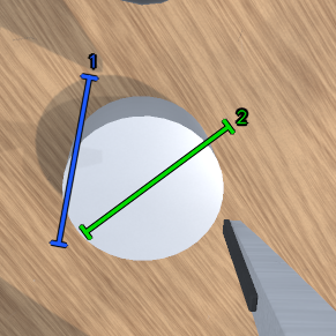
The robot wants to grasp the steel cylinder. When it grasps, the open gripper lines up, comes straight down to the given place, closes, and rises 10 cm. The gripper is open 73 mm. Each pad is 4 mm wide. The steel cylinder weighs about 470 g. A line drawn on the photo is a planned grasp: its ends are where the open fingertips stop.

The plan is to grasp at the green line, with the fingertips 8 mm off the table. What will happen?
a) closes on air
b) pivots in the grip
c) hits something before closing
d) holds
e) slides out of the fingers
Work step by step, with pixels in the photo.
Open fingertips: (85, 232) and (228, 126)
Way in: clear.
The fingers overlap it by 15 mm from their tips.
Width at the pads: 57 mm
Once gripped, the pads press on it about 10° from head-on.
Weight: about 470 g
Center of mass: (141, 177), 6 mm horizontally from the middle of where it's gripped
The pads can hold that.
Answer: d
